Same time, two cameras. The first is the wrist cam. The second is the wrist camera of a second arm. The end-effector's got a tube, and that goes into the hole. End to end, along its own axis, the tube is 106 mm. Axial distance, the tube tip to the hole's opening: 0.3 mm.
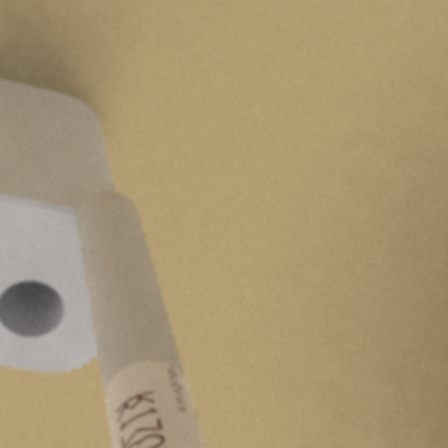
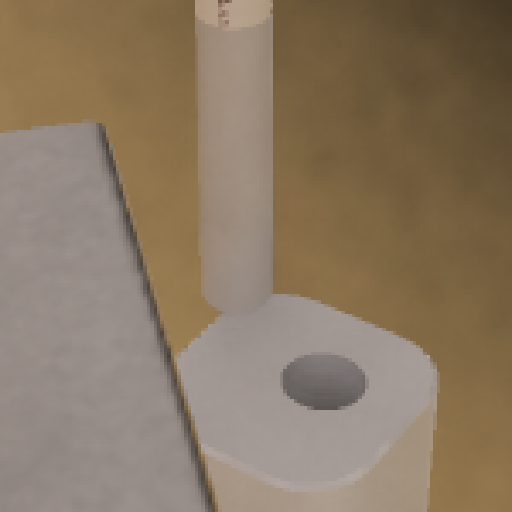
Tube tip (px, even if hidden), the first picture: (106, 218)
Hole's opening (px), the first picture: (30, 309)
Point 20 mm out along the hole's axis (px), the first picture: (33, 372)
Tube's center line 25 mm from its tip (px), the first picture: (123, 289)
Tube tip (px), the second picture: (236, 293)
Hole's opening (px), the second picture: (323, 381)
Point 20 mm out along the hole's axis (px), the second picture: (328, 278)
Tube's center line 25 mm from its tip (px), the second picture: (235, 165)
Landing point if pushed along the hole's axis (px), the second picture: (236, 295)
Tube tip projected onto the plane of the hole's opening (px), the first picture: (106, 217)
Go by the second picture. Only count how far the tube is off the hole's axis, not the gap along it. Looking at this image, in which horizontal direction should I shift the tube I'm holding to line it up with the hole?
To the right.
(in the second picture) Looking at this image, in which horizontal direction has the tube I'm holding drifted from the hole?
To the left.
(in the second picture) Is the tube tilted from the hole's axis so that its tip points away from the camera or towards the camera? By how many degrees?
1 deg towards
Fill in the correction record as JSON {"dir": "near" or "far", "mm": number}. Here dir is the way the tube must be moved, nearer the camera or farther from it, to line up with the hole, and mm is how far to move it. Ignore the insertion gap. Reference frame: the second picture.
{"dir": "near", "mm": 20}
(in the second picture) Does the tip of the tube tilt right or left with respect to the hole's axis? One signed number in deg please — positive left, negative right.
-1
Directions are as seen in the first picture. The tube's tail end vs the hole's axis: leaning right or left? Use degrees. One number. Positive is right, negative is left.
1
